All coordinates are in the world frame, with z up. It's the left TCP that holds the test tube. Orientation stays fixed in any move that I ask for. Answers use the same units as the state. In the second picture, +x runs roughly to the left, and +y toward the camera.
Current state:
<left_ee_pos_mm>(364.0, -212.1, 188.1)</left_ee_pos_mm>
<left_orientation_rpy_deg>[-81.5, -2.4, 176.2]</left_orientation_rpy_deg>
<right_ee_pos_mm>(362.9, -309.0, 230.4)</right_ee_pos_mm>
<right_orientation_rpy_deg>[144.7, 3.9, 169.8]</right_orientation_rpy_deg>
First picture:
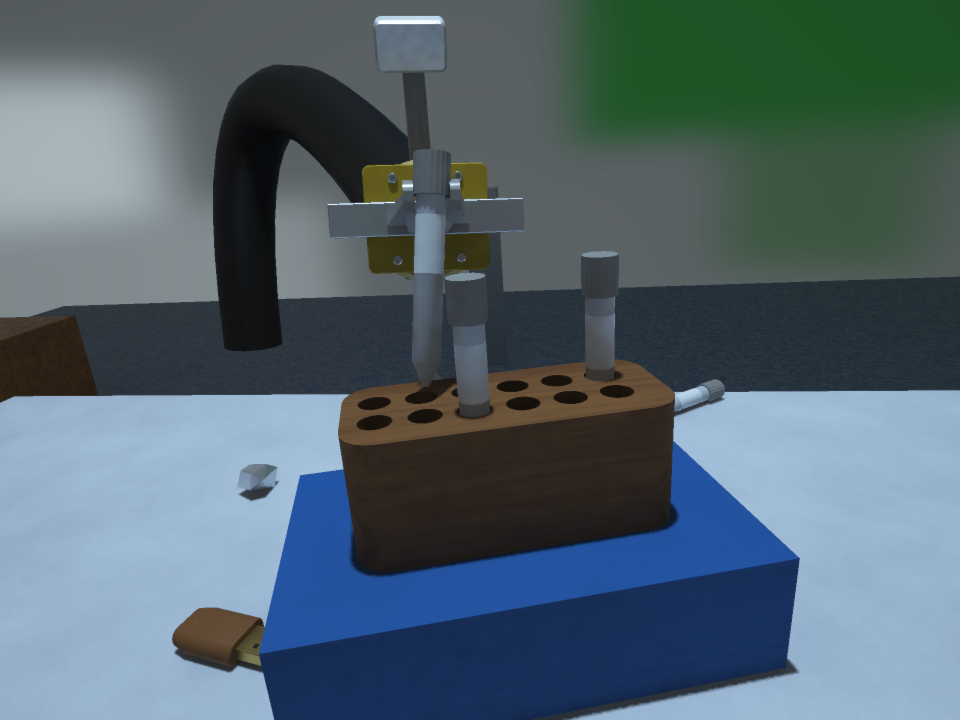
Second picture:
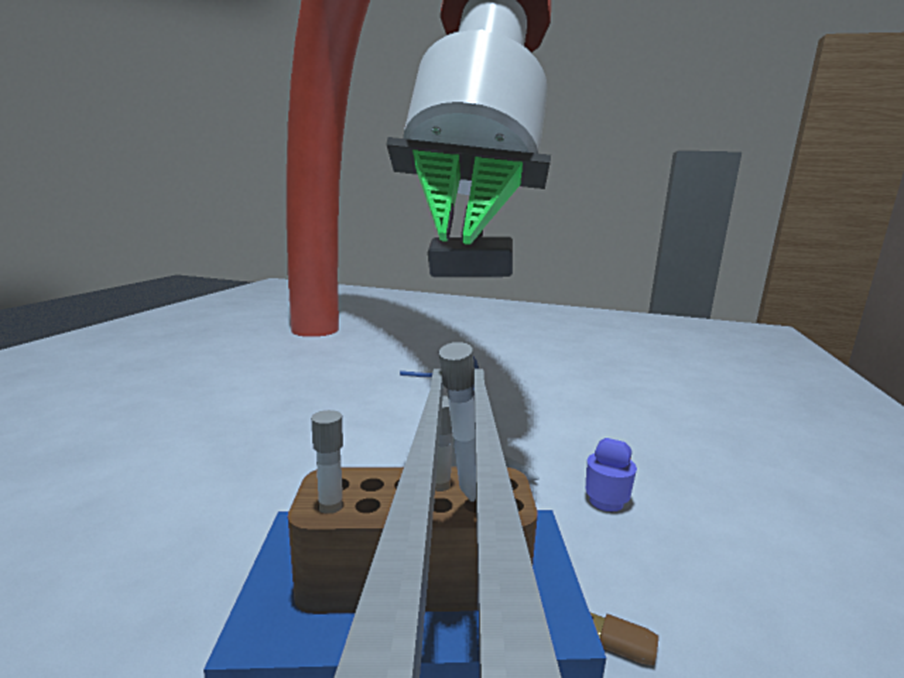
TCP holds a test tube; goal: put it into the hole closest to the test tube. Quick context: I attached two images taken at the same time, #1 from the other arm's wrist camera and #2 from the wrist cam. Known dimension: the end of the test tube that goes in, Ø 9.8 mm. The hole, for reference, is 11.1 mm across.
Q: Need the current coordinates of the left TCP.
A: (364.0, -212.1, 188.1)
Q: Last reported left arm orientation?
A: [-81.5, -2.4, 176.2]
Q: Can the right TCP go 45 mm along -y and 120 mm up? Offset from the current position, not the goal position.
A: (0.0, -45.0, 120.0)
